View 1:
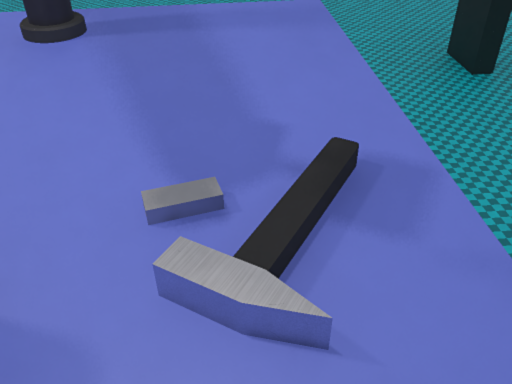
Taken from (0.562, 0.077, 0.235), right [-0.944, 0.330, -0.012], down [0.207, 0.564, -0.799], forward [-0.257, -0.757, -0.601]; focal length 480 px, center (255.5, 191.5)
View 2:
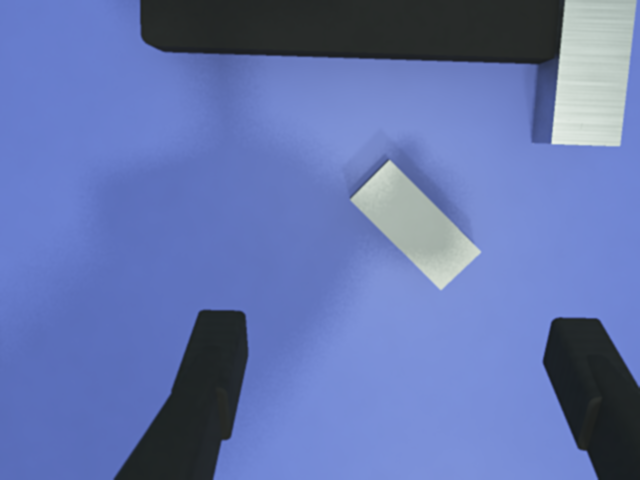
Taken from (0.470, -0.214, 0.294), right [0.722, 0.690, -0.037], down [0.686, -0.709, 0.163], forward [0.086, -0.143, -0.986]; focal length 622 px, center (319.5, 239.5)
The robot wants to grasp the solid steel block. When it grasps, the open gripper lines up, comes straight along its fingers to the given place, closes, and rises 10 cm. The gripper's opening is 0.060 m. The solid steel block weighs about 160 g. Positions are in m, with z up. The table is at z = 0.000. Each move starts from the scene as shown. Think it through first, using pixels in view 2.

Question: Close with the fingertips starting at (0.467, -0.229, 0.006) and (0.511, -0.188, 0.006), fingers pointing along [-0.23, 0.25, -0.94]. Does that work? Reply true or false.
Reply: Open fingertips: (315, 155) and (446, 157)
Their height above the table: 0.006 m
Way in: clear.
The fingers overlap it by 0.011 m from their tips.
They meet a corner or a slope.
That's too steep for friction to hold.
Answer: false

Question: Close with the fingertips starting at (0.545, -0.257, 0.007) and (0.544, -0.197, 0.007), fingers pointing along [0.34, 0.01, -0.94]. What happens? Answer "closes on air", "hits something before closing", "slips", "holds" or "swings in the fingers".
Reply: Open fingertips: (393, 314) and (483, 222)
Their height above the table: 0.007 m
Way in: clear.
The fingers overlap it by 0.009 m from their tips.
Width at the pads: 0.026 m
Once gripped, the pads press on it about 5° from head-on.
Weight: about 160 g
Center of mass: (414, 223)
The pads can hold that.
Answer: holds

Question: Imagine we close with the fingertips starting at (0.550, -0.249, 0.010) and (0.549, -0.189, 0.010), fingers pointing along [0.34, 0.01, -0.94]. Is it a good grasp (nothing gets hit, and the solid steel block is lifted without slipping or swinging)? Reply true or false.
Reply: Open fingertips: (413, 310) and (505, 217)
Their height above the table: 0.010 m
Way in: clear.
The fingers overlap it by 0.007 m from their tips.
Width at the pads: 0.024 m
Once gripped, the pads press on it head-on.
Weight: about 160 g
Center of mass: (414, 223)
The pads can hold that.
Answer: true

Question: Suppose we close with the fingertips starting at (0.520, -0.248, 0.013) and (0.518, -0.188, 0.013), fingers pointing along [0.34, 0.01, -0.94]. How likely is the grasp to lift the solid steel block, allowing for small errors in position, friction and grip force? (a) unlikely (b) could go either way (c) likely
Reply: Open fingertips: (368, 267) and (460, 169)
Their height above the table: 0.013 m
Way in: clear.
The fingers overlap it by 0.003 m from their tips.
Width at the pads: 0.024 m
Once gripped, the pads press on it about 5° from head-on.
Weight: about 160 g
Center of mass: (414, 223)
The pads can hold that.
Answer: c

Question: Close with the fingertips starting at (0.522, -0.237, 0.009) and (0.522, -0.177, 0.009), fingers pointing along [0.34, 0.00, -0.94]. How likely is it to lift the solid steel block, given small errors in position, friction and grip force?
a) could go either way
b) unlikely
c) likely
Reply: Open fingertips: (388, 252) and (482, 157)
Their height above the table: 0.009 m
Way in: clear.
The fingers overlap it by 0.007 m from their tips.
Width at the pads: 0.024 m
Once gripped, the pads press on it head-on.
Weight: about 160 g
Center of mass: (414, 223)
The pads can hold that.
Answer: c
